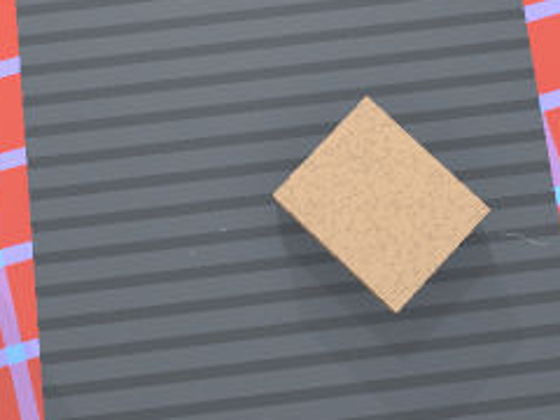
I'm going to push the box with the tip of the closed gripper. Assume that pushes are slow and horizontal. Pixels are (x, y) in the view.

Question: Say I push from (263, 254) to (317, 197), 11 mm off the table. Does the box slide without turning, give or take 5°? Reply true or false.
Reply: false
